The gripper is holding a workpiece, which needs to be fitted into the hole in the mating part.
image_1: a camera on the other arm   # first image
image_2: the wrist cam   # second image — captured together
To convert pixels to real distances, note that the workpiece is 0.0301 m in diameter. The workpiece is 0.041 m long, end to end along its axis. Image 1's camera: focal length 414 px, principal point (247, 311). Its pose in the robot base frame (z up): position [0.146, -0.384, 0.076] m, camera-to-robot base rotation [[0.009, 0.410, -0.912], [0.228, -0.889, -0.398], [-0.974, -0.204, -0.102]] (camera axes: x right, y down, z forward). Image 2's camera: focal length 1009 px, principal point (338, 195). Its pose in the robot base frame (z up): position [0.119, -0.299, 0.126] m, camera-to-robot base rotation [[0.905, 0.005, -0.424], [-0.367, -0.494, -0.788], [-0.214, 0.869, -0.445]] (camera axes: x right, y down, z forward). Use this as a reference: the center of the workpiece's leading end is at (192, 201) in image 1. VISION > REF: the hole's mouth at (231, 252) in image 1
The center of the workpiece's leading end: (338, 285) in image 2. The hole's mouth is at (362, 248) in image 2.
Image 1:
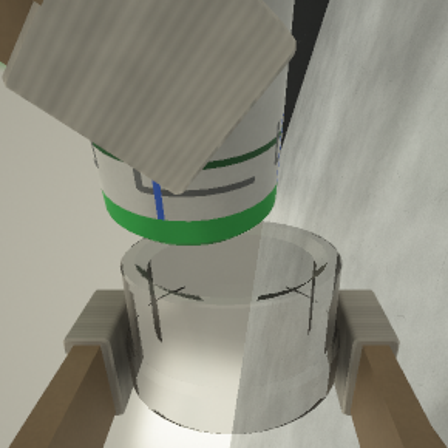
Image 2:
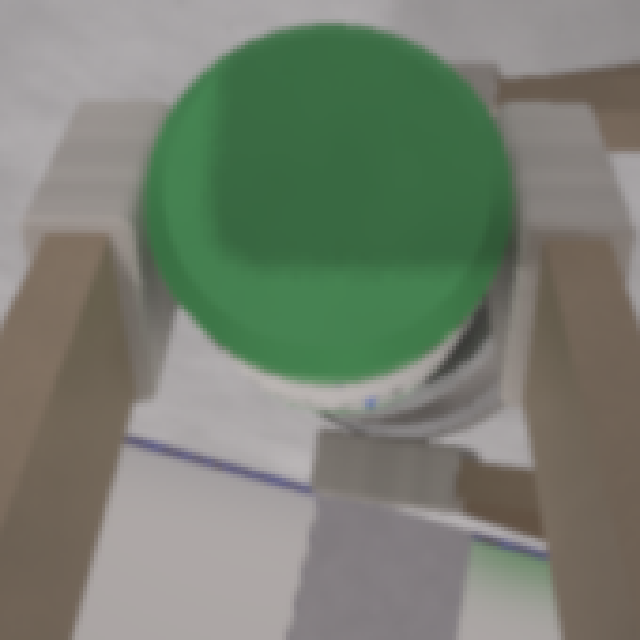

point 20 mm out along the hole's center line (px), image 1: (229, 144)
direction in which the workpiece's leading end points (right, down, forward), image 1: [-0.03, 0.68, 0.73]
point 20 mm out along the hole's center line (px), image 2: (311, 207)
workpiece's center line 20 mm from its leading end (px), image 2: (334, 245)
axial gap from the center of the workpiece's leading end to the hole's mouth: 10.5 mm
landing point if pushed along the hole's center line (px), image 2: (363, 301)
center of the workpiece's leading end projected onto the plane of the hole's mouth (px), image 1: (196, 255)
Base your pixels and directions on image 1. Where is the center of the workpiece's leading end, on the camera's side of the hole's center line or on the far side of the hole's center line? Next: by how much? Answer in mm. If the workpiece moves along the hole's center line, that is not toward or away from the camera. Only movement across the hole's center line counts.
0.5 mm to the camera's side
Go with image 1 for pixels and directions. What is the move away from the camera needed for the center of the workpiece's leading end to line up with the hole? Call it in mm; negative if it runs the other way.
0.5
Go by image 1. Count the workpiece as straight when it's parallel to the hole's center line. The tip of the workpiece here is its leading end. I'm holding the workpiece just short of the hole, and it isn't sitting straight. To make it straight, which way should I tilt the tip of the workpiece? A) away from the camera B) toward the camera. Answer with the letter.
B
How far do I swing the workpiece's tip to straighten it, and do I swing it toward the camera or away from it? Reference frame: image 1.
17°, toward the camera
